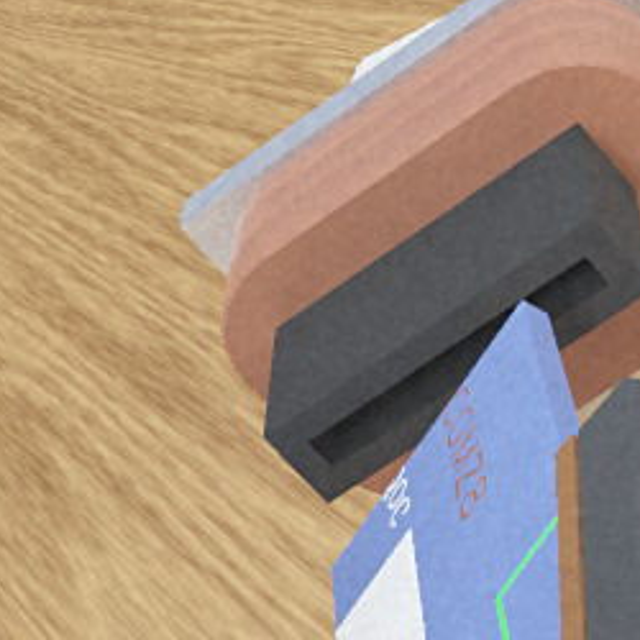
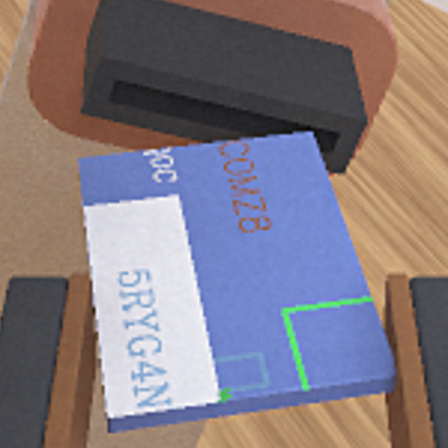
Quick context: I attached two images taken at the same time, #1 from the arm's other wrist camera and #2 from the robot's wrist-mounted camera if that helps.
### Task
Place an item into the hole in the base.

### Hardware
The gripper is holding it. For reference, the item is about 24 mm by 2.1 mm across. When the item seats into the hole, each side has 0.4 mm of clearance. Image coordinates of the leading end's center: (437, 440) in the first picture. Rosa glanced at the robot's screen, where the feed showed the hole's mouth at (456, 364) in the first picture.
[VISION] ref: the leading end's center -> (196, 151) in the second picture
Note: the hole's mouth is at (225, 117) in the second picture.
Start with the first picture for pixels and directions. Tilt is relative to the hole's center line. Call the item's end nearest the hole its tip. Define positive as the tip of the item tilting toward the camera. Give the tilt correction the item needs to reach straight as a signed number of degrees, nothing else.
5
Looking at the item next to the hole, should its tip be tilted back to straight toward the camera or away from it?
Its tip should be tilted back toward the camera.
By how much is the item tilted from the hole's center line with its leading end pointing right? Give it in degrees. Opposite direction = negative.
-5
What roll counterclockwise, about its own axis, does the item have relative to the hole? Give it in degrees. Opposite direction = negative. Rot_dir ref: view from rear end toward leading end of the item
19
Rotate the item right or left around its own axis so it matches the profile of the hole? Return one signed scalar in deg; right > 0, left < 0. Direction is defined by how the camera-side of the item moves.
19
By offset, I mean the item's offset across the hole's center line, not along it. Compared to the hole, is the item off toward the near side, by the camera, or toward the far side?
Toward the far side, 3 mm.
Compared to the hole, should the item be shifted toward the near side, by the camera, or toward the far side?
Toward the near side, 3 mm.
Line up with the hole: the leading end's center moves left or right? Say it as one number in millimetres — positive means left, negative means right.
-1
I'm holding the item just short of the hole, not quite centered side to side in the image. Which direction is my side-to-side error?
Leftward.
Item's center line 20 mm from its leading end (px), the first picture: (467, 620)
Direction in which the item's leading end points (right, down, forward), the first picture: [-0.12, -0.28, 0.95]
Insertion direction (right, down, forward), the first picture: [-0.04, -0.37, 0.93]
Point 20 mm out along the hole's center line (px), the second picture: (236, 251)
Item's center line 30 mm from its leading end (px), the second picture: (251, 384)
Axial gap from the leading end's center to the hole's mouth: 5 mm
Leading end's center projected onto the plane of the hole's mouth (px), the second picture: (195, 122)
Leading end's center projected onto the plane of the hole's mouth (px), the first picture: (437, 399)
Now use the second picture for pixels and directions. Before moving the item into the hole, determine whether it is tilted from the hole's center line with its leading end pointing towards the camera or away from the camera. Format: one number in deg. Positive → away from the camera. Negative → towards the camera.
-1
